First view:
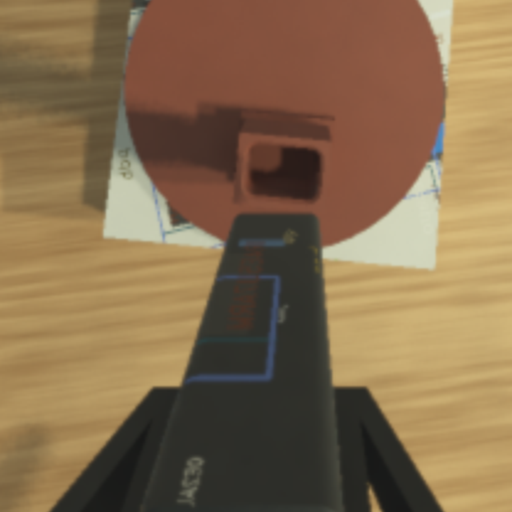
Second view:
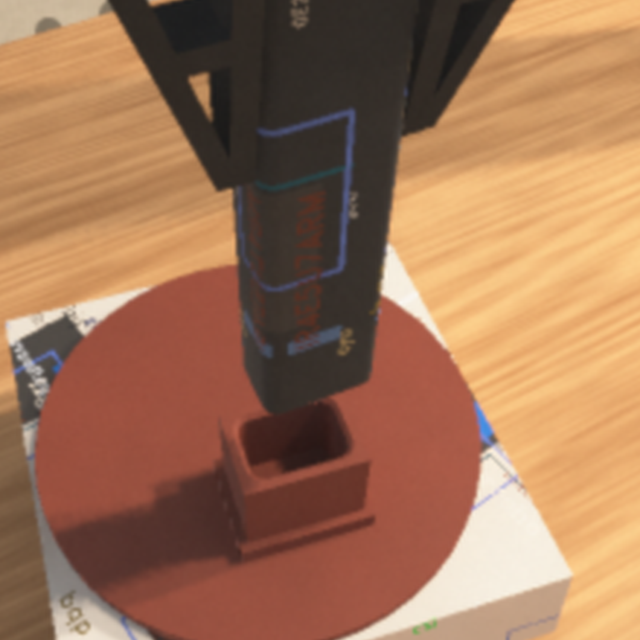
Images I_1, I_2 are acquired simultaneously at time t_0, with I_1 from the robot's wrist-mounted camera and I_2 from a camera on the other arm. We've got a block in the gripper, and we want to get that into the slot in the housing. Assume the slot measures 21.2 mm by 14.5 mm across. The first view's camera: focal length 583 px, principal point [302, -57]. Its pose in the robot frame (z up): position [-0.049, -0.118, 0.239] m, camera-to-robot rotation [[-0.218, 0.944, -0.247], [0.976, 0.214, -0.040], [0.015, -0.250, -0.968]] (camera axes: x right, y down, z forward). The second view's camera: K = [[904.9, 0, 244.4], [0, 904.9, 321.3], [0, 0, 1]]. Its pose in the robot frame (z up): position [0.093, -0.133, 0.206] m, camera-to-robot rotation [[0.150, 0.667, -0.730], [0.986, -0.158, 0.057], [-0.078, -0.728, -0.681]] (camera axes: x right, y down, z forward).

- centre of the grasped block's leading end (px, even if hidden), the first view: [276, 241]
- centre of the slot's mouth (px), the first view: [282, 172]
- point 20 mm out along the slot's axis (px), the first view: [279, 195]
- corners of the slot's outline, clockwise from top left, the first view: [248, 143], [321, 150], [316, 202], [243, 195]
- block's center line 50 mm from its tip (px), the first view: [261, 379]
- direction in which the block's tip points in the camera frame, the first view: [0.00, 0.10, 0.99]
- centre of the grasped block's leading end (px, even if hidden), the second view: [306, 371]
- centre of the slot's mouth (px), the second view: [292, 436]
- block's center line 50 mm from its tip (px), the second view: [313, 152]
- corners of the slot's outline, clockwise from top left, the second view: [234, 421], [329, 396], [353, 452], [253, 479]
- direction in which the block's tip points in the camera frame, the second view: [0.04, 0.63, 0.78]
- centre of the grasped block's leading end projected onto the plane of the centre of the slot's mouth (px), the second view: [304, 463]
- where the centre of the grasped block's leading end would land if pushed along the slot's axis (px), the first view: [281, 196]
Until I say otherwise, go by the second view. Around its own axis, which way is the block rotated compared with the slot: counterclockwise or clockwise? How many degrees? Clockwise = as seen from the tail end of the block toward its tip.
counterclockwise, 5°
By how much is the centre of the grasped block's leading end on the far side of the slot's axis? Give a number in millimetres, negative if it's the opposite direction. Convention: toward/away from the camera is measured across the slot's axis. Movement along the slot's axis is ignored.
-6.2
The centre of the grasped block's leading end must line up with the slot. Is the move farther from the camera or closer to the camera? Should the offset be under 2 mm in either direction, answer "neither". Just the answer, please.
farther
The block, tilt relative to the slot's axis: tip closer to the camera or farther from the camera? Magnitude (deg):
0°
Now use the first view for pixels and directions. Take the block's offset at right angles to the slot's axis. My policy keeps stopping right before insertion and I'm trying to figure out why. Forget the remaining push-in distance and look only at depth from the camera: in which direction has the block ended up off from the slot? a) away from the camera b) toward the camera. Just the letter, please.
a
